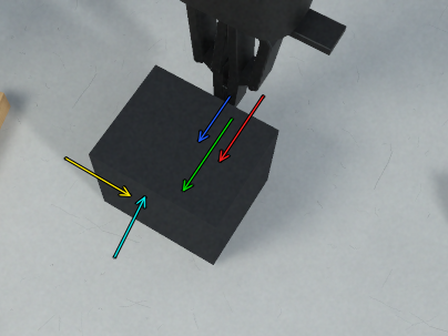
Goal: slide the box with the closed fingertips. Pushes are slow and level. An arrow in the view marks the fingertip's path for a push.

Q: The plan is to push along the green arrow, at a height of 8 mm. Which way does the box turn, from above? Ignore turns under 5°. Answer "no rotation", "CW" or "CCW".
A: no rotation

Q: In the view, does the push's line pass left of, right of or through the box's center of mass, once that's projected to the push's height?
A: Through it

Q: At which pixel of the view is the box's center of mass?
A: (185, 168)

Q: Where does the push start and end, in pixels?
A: From (231, 118) to (183, 190)
